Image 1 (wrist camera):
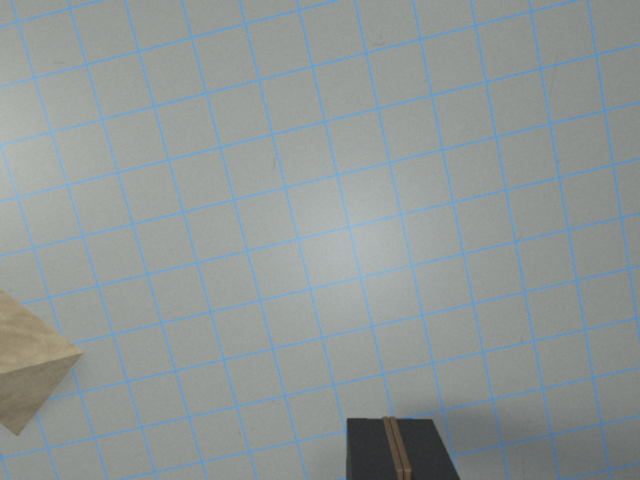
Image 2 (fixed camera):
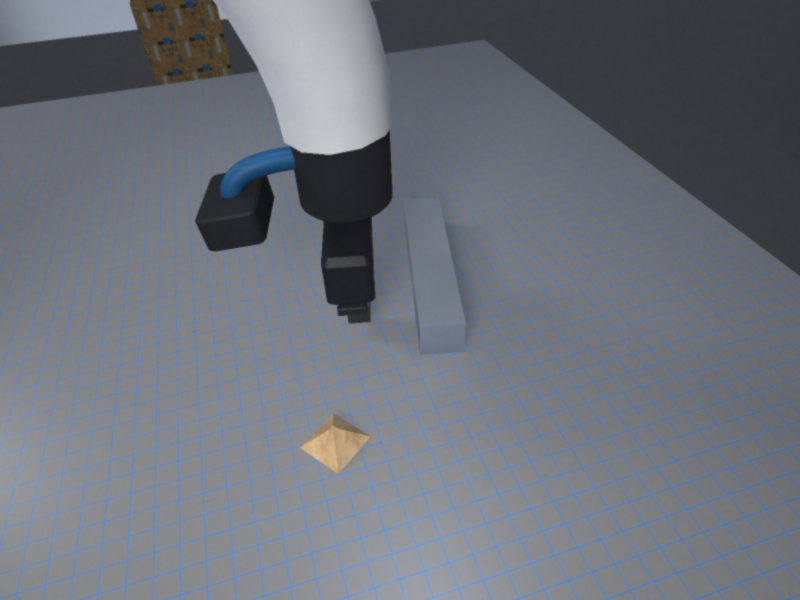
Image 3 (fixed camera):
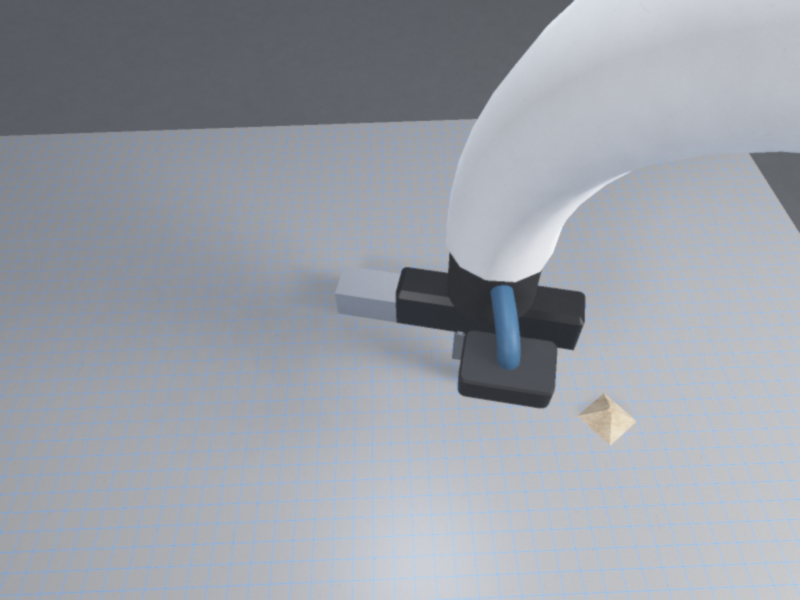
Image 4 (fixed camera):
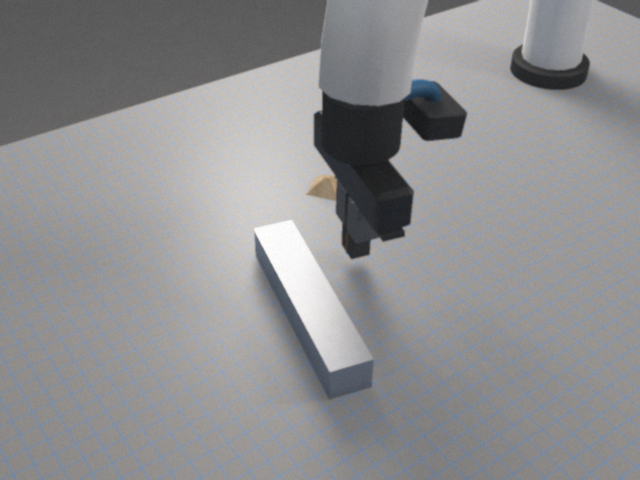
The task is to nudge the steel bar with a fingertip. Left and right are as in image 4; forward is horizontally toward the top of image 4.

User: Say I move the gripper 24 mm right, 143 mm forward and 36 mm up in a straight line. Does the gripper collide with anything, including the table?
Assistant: No
